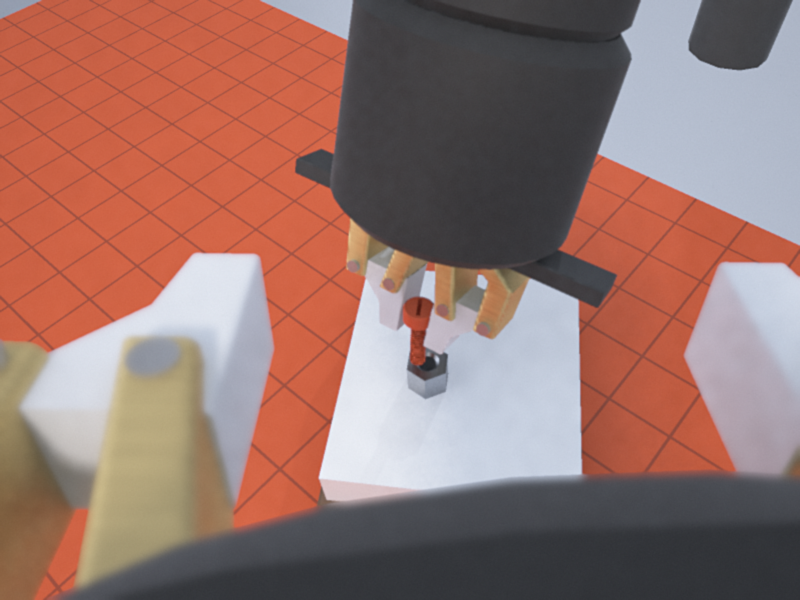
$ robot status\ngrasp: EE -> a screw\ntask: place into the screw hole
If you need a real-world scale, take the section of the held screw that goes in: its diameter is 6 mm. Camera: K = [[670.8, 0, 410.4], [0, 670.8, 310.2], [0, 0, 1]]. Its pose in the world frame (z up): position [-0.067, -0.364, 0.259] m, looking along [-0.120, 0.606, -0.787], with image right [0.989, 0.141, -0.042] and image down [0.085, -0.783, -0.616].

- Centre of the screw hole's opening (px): (427, 362)
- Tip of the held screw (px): (417, 359)
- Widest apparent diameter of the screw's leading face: 15 px
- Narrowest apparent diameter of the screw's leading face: 12 px
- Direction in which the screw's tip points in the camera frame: [-0.01, 0.66, 0.75]
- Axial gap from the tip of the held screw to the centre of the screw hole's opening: 2.1 mm
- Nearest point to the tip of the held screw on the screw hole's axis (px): (427, 358)
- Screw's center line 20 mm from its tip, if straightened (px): (415, 328)
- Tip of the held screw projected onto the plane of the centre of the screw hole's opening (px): (417, 362)
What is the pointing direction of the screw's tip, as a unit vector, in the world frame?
[-0.05, -0.06, -1.00]
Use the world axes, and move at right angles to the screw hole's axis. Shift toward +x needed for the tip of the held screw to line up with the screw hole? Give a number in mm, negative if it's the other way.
3.7
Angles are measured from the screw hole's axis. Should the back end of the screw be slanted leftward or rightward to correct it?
It should be slanted leftward.
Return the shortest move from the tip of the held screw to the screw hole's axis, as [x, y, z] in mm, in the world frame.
[3.7, 0.7, 0.0]
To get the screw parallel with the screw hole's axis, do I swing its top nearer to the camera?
Yes
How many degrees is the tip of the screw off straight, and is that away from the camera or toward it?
3°, toward the camera
